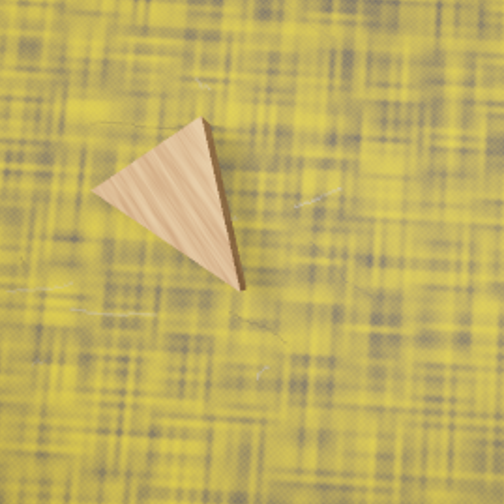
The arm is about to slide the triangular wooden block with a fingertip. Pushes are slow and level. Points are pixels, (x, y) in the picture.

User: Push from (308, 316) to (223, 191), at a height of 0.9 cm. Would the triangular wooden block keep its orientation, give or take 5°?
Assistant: Yes
